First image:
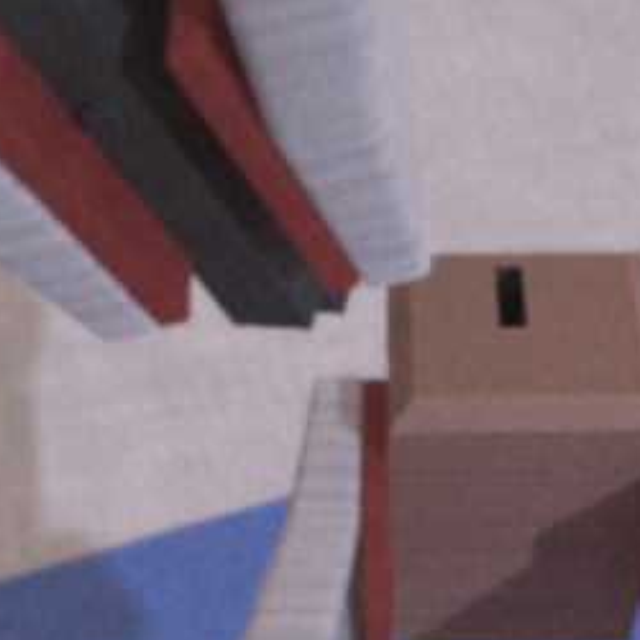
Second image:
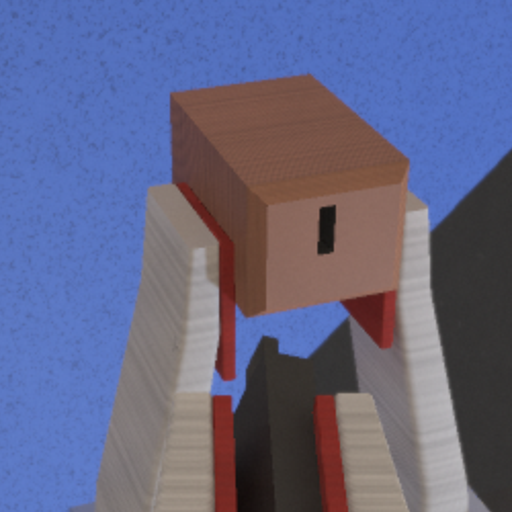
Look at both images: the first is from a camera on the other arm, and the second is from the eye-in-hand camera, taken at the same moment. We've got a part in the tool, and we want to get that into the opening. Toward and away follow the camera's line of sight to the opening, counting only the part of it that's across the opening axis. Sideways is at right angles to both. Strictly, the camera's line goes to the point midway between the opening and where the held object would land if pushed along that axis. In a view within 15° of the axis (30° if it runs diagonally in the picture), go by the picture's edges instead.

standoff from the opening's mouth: 12.8 mm
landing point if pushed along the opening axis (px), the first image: (348, 379)
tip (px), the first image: (342, 275)
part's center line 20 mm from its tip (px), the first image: (242, 129)
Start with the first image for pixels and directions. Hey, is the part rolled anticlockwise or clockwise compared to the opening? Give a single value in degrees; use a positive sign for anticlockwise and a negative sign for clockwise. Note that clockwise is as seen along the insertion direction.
-16
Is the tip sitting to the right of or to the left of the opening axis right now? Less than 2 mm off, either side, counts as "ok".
left
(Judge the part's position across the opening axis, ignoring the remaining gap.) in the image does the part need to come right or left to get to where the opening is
right
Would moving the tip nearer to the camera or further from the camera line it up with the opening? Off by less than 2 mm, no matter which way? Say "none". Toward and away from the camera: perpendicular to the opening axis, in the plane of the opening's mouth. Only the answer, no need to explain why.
further
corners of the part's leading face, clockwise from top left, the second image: (262, 333), (278, 337), (260, 373), (244, 370)
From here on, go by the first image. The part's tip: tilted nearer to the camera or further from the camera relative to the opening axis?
further
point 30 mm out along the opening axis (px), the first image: (530, 23)
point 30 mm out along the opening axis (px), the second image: (427, 342)
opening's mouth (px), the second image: (326, 230)
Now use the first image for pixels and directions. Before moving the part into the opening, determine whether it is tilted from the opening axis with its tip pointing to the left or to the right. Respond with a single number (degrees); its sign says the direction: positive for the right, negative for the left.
+17
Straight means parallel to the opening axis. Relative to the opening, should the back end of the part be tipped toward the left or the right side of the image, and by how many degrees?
Toward the right side, 17 degrees
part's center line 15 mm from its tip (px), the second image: (267, 442)
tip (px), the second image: (261, 354)
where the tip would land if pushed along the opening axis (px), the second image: (229, 305)
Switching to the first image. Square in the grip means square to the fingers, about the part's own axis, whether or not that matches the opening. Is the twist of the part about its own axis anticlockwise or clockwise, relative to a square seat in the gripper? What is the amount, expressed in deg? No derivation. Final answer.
16° clockwise
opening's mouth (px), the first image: (510, 296)
